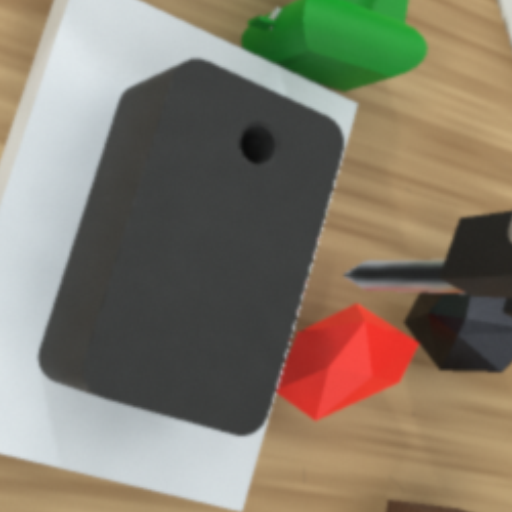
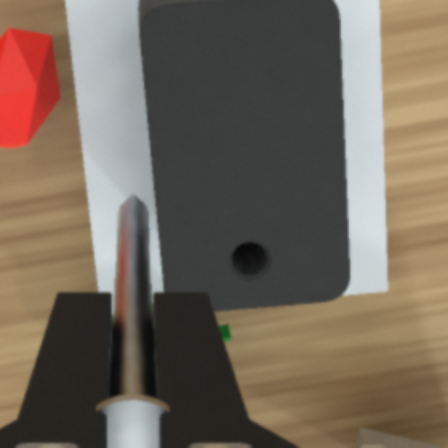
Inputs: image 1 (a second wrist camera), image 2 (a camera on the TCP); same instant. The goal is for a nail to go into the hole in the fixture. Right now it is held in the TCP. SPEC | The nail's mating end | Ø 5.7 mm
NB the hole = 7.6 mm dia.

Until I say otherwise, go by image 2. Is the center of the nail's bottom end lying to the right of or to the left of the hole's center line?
left
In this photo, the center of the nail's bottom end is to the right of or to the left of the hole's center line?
left
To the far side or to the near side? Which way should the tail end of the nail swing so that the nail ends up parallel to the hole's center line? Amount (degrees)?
0 degrees
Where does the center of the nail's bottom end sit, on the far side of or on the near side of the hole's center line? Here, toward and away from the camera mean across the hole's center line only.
near side
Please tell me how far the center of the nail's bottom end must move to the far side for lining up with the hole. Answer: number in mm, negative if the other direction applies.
+21.2
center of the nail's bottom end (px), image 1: (345, 275)
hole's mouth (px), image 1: (259, 144)
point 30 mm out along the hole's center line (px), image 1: (338, 125)
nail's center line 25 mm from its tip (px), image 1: (419, 275)
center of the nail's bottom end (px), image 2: (133, 195)
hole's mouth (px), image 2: (249, 260)
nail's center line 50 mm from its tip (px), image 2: (132, 338)
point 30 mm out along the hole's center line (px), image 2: (274, 341)
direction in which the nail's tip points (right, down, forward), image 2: [0.00, -0.22, 0.98]
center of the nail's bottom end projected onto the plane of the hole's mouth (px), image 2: (133, 182)
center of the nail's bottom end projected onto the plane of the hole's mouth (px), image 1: (327, 275)
